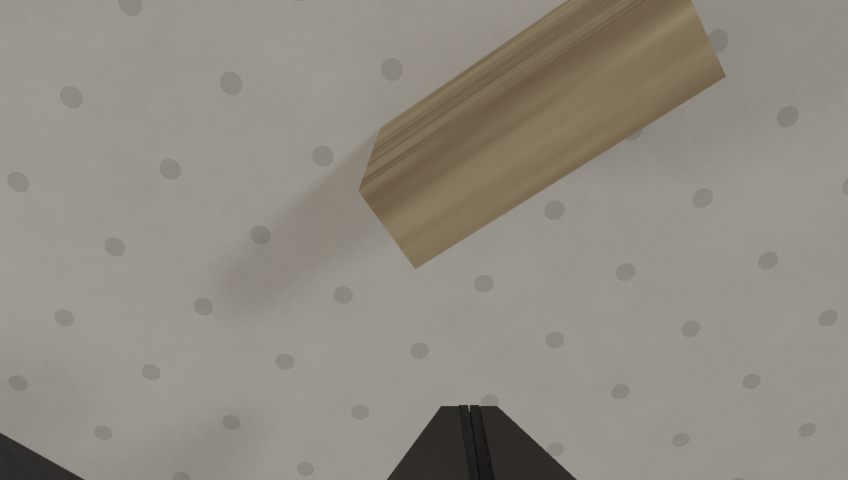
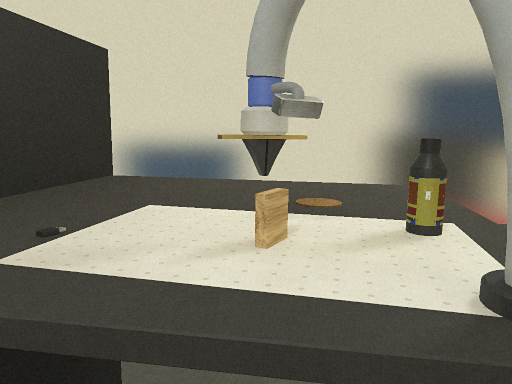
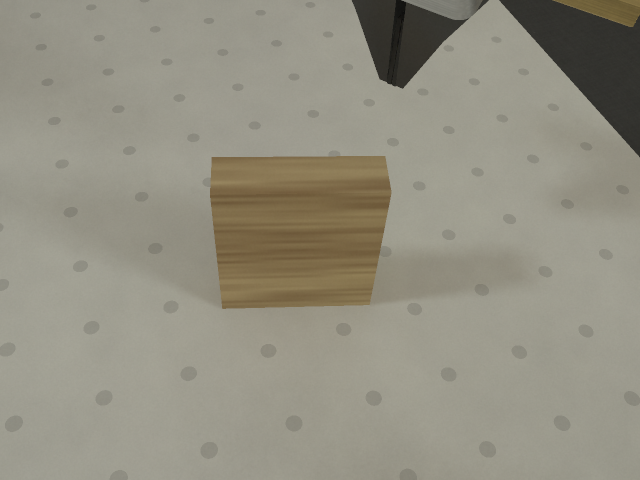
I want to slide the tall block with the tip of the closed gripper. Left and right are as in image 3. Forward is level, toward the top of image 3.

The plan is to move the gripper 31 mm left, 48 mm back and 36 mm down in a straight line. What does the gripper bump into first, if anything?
The tall block
